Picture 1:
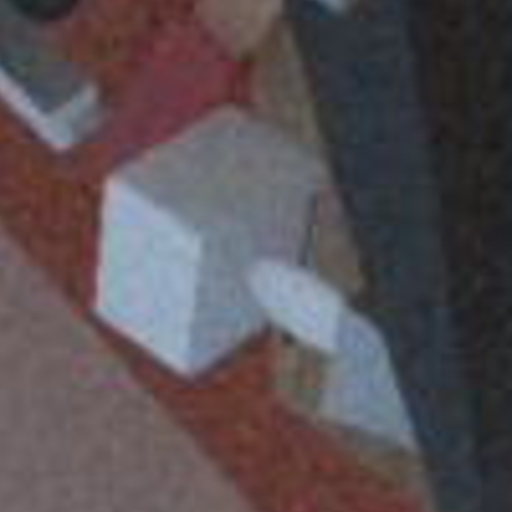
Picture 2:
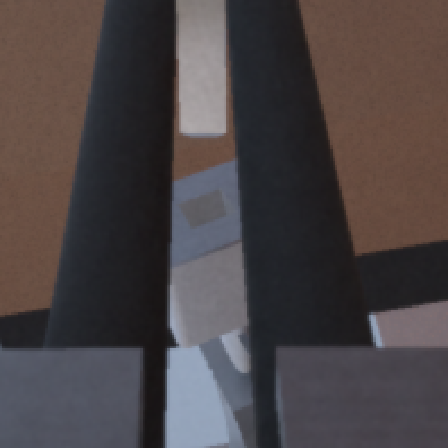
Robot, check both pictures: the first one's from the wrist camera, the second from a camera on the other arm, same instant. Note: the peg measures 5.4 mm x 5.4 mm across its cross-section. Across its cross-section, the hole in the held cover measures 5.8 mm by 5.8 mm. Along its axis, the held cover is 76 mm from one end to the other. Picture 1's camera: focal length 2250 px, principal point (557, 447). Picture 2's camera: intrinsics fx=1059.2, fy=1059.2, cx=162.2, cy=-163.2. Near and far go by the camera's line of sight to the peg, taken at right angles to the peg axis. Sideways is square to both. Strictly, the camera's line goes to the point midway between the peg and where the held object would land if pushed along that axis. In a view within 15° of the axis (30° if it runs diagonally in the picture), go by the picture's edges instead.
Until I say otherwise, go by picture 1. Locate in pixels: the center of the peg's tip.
(83, 124)

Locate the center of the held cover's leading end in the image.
(162, 208)

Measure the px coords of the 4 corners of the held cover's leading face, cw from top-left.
(103, 175), (233, 98), (215, 237), (92, 318)

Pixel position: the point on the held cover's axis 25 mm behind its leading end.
(377, 351)

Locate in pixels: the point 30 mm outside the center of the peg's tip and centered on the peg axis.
(291, 331)

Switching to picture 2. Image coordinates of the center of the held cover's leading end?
(206, 208)

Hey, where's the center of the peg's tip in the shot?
(204, 129)

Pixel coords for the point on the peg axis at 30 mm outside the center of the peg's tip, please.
(208, 343)

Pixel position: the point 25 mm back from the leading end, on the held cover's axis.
(245, 377)

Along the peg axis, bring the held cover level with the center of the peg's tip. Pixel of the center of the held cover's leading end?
(204, 124)

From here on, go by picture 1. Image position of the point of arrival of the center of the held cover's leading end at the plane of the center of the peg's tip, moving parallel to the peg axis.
(86, 132)

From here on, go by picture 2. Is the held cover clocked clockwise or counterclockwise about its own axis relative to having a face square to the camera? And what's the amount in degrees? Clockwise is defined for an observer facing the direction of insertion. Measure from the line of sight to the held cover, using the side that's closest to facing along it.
Clockwise, 12°

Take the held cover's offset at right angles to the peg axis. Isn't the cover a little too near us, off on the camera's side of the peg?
No

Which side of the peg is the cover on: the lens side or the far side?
the far side

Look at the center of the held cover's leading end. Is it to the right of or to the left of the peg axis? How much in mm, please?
Right, 0.1 mm

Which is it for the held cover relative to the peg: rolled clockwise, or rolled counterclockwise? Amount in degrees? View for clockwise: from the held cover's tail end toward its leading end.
Clockwise, 21°

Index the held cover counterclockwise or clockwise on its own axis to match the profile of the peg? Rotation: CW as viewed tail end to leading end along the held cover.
Counterclockwise

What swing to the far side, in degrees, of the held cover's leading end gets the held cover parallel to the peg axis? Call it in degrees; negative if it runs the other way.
0

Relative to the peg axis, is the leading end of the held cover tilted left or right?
Left

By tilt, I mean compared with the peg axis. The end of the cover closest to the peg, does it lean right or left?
It leans left.
